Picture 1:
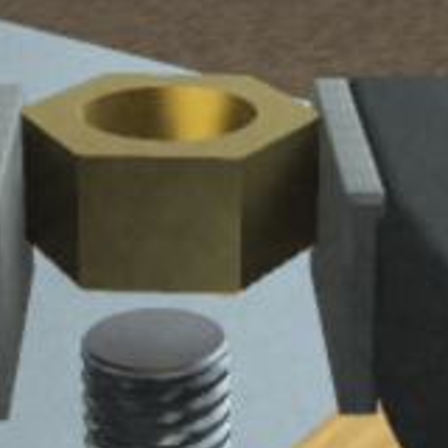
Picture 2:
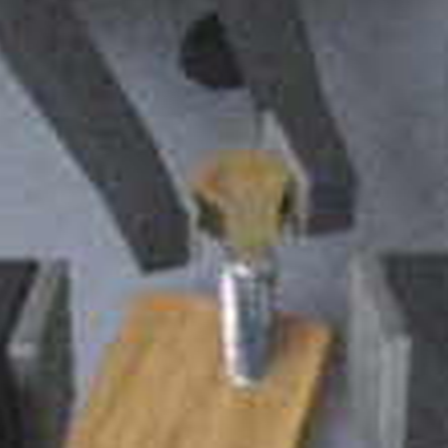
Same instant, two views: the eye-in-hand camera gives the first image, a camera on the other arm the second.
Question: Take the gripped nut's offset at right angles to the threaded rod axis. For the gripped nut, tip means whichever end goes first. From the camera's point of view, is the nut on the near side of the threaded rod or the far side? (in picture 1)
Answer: The near side.
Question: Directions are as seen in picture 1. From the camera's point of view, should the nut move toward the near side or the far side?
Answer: Toward the far side.
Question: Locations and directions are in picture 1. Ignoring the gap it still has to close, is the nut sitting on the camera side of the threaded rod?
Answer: Yes
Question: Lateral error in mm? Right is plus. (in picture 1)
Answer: 1.0 mm
